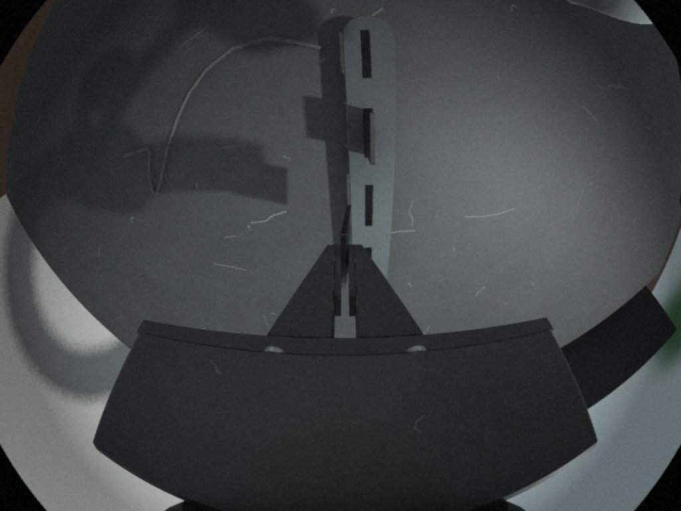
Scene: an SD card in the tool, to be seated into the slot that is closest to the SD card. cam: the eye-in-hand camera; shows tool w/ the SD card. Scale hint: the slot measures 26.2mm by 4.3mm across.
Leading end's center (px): [349, 227]
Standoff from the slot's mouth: 23.6 mm
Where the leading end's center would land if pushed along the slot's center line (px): [348, 207]
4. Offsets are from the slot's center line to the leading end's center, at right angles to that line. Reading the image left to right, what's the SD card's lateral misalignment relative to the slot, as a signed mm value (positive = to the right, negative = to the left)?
-11.8 mm
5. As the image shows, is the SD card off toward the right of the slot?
No
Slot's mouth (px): [368, 206]
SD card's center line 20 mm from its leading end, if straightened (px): [350, 251]
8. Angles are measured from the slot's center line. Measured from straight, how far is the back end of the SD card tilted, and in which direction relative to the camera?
7°, toward the camera
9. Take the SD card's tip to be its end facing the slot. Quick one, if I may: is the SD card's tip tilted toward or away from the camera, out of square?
Away
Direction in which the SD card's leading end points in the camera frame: [0.10, -0.52, 0.85]
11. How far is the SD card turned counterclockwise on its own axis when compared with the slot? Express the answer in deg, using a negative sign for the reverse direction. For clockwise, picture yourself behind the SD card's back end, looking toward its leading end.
-2
